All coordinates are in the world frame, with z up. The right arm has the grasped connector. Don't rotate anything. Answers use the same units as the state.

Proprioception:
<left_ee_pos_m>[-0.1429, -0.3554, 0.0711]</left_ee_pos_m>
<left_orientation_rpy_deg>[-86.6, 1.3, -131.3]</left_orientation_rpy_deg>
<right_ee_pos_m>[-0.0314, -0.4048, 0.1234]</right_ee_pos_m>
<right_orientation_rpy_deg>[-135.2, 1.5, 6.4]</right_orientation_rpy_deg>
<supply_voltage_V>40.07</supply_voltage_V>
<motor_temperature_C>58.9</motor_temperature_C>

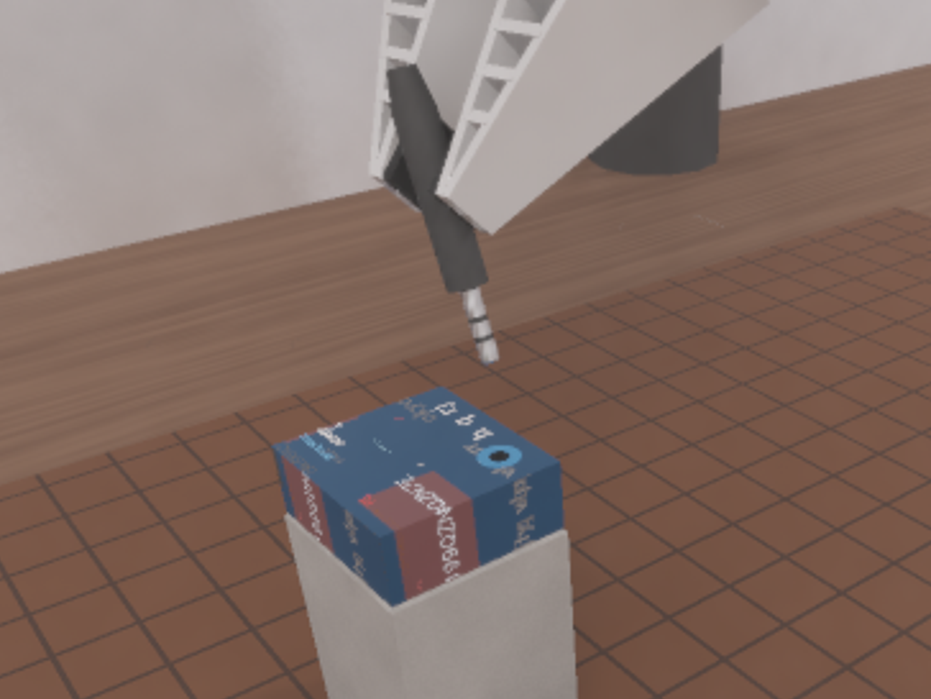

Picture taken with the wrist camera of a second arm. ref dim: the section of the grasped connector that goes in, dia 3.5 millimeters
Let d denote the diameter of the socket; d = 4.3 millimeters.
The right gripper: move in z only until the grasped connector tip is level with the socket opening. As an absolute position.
[-0.0314, -0.4048, 0.1011]
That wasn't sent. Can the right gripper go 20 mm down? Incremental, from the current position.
[0.0000, 0.0000, -0.0200]
